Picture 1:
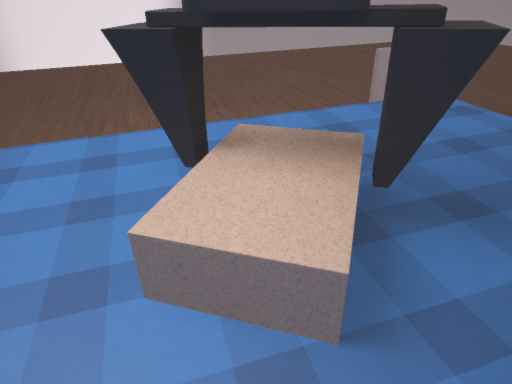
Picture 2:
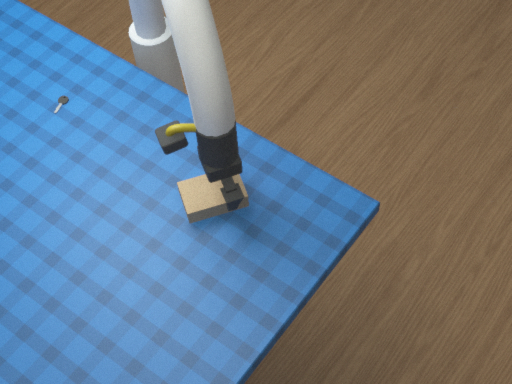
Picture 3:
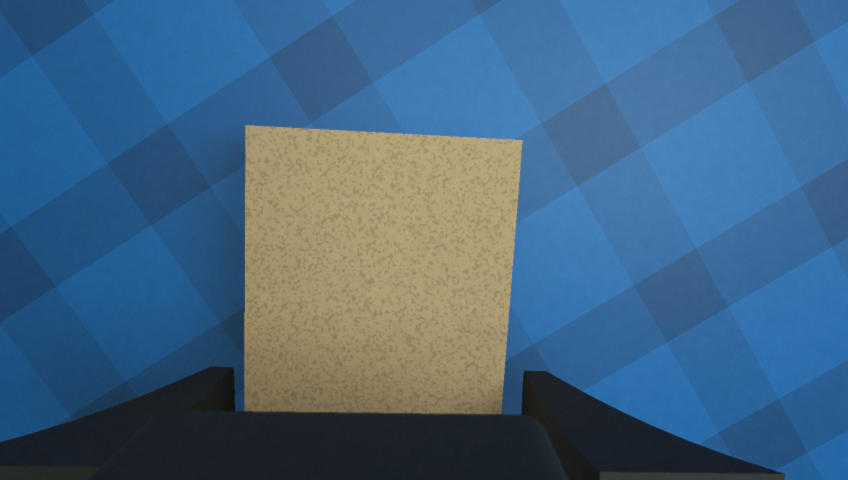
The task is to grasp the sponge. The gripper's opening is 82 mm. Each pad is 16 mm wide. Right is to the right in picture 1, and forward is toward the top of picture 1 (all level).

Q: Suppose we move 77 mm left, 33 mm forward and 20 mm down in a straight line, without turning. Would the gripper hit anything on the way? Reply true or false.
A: true
